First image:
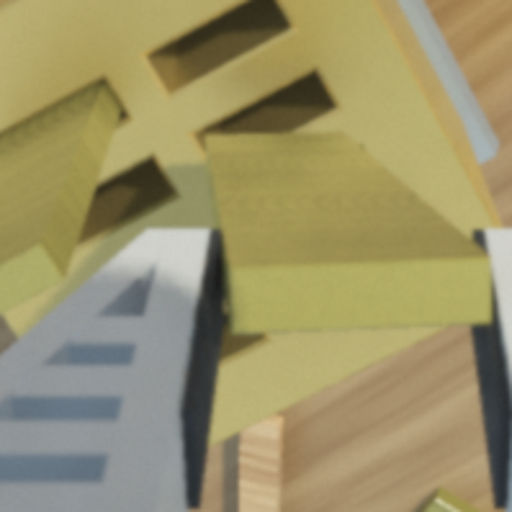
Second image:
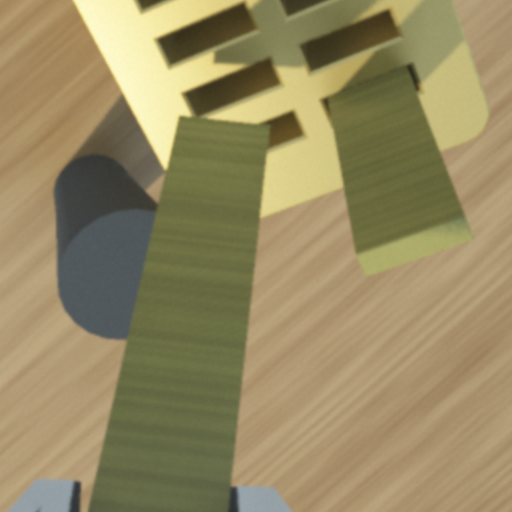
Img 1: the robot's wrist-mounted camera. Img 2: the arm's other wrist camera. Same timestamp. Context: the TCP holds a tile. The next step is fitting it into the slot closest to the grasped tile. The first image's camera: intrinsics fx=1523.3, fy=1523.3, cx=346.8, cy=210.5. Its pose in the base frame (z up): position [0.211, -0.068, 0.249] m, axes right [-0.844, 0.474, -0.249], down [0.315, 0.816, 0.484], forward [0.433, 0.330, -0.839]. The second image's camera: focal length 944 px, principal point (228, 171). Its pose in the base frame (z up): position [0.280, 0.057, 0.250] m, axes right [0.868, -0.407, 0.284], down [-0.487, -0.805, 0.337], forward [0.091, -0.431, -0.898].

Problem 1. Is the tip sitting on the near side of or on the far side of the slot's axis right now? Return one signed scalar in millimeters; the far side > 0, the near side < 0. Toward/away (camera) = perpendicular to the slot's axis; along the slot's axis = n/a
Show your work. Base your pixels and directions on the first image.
The first image: tip at (274, 151), slot at (265, 122)
The second image: tip at (223, 128), slot at (232, 89)
Let g be the gap along the axis, d the offset away from the first image's camera, and s the offset to the right in the first image
s ≈ 1.3 mm
In the first image it looks 3.6 mm out along the axis: 0.3 g + 0.95 d - 0.01 s = 3.6
In the second image it looks 7.5 mm out along the axis: 0.4 g - 0.91 d - 0.08 s = 7.5
Solving: g = 16.1 mm, d = -1.3 mm
Answer: -1.3
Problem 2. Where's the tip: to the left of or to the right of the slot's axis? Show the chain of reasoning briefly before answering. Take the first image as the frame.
Tip at (274, 151), slot at (265, 122)
Gap along the axis ≈ 16.0 mm
Pushed straight in, it lands at (275, 114)
Its miss has a component of 9.4 px right
Scale that way ≈ 7.3 px/mm
Offset = 9.4 / 7.3 = 1.3 mm
Answer: Right
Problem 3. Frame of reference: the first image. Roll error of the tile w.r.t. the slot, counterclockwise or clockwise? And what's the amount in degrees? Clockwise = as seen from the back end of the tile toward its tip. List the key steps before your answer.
Across its tip, its midline runs from (205, 153) to (343, 149)
Matched to the slot, that would run from (214, 185) to (334, 117)
So it's rolled about 28° clockwise
Answer: Clockwise, 28°
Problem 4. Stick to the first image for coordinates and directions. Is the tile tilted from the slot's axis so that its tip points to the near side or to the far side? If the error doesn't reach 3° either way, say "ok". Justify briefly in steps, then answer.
Tip at (274, 151)
50 mm back along its center line: (307, 204)
If it were straight, that would be at (273, 315)
The difference has a component of 105.8 px to the near side
At about 9.65 px/mm, that's 105.8 / 9.65 = 11.0 mm
Its back end leans asin(11.0 / 50) = 13° that way, so its tip points to the far side
Answer: Far side
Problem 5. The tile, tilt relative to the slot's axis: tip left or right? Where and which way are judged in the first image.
Left
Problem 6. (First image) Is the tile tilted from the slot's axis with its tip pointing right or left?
Left
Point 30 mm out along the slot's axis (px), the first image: (263, 198)
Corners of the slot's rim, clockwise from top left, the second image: (183, 93), (269, 59), (281, 85), (196, 119)
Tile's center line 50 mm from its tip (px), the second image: (189, 332)
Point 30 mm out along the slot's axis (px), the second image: (230, 157)
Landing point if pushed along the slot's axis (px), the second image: (225, 94)
